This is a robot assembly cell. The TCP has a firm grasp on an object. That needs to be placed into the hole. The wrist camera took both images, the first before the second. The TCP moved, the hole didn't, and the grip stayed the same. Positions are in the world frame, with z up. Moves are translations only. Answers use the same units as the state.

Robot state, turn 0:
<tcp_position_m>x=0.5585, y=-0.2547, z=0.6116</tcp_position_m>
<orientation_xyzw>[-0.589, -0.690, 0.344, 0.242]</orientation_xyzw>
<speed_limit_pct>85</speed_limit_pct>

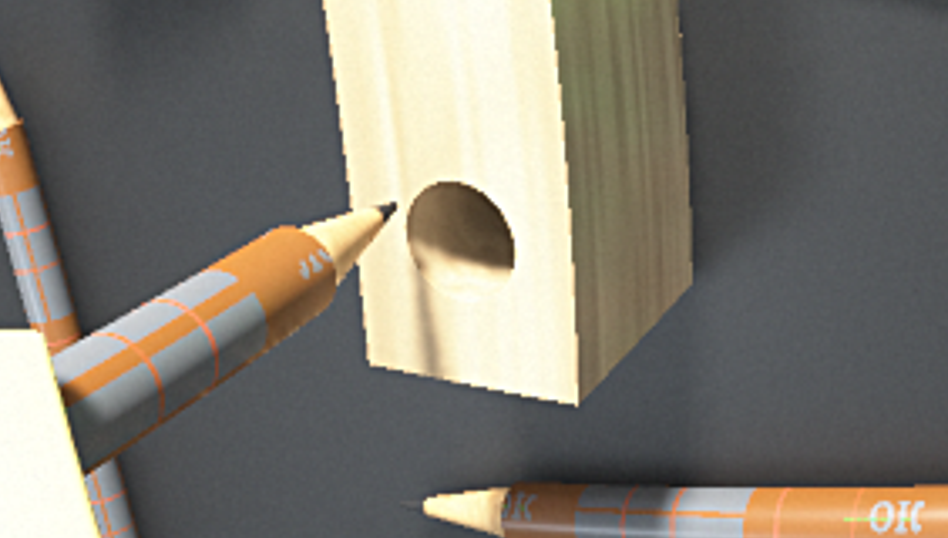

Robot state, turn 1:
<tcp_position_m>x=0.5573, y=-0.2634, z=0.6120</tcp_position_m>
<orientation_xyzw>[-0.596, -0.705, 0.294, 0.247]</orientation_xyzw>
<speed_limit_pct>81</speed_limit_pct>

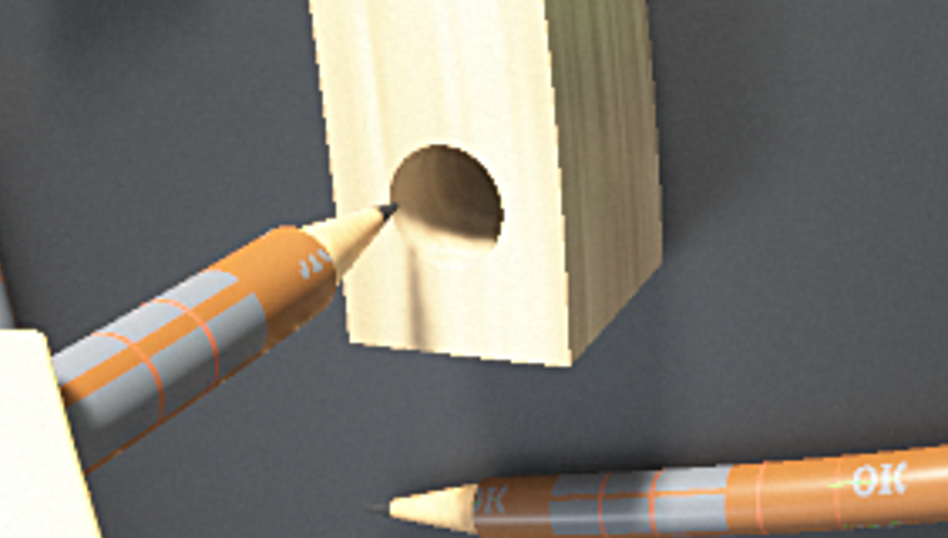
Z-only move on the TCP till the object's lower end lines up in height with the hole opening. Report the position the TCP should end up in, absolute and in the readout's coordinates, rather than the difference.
x=0.5573, y=-0.2634, z=0.6089
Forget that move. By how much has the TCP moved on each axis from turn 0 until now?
x=-0.0012, y=-0.0087, z=0.0004
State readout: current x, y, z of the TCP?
x=0.5573, y=-0.2634, z=0.6120
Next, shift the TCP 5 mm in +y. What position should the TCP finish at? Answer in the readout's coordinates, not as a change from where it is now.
x=0.5573, y=-0.2584, z=0.6120
